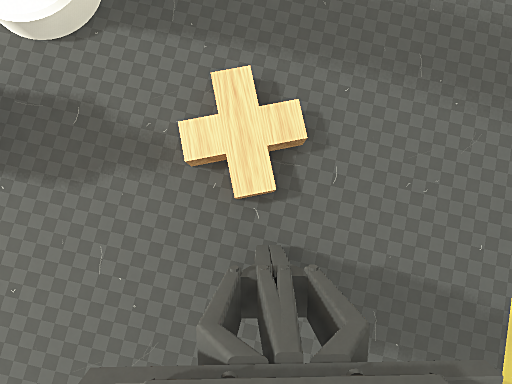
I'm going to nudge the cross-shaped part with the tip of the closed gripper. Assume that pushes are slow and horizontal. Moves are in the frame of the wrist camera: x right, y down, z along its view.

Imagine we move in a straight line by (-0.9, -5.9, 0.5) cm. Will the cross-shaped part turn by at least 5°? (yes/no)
no

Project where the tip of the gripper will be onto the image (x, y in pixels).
(255, 175)

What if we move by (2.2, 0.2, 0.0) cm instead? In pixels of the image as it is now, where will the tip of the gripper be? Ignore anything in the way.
(300, 264)
